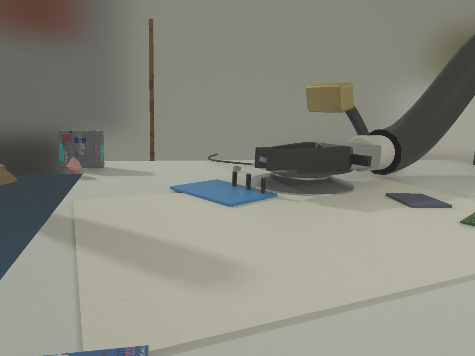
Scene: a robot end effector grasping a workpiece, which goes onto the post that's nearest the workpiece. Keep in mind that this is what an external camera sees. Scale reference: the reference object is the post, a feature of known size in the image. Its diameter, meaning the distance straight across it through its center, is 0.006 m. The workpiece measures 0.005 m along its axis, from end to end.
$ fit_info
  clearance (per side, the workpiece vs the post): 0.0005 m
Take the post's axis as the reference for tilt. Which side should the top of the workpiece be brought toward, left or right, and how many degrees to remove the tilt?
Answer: Left, 12.0°
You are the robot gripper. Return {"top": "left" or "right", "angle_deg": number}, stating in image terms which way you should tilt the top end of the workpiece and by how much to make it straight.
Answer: {"top": "left", "angle_deg": 12.0}
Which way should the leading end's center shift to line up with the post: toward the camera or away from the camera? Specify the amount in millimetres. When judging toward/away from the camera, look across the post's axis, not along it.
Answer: Unclear from this view: probably between 13.0 mm toward and 10.0 mm away. A closer look or another angle would help.
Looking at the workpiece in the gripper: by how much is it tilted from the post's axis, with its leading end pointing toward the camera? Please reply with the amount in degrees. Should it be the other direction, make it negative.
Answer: 0.0
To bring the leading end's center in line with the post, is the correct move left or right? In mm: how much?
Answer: 0.4 mm right
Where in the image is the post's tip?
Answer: (263, 176)
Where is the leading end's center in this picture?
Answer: (264, 161)
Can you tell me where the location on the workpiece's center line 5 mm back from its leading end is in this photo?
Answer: (265, 157)
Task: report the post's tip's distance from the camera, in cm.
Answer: 38.0 cm
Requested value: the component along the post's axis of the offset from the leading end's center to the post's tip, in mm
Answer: 15.0
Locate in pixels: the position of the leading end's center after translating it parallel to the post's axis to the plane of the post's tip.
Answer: (263, 176)
